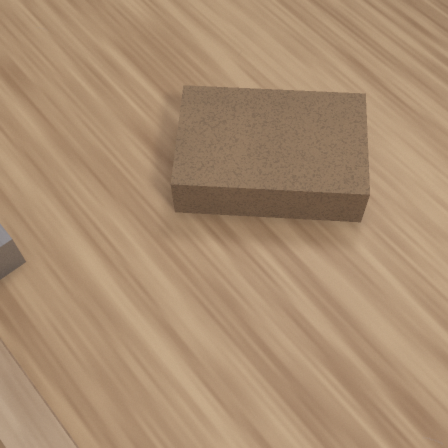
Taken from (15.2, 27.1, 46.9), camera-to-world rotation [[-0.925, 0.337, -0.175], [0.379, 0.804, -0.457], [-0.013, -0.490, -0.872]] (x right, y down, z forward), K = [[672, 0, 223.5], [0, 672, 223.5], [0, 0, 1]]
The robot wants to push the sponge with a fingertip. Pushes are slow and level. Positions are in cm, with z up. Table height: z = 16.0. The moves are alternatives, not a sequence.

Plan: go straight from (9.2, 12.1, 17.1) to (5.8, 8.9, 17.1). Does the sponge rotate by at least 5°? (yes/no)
no

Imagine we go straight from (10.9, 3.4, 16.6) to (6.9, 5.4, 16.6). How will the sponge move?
It slides, and turns clockwise by about 15° (seen from above).

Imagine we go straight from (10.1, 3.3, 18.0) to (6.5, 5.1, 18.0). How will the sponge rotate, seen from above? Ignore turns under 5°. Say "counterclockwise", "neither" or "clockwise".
clockwise

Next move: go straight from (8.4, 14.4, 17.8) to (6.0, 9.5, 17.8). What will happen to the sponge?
It slides along with almost no turn.

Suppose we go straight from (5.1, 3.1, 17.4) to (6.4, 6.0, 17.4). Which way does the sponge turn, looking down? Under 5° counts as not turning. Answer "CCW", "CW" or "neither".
CCW

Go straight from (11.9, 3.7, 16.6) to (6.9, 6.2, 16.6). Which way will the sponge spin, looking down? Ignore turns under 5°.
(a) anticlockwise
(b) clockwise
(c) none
b

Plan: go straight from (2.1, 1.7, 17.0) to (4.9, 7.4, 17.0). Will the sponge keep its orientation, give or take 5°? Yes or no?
Yes
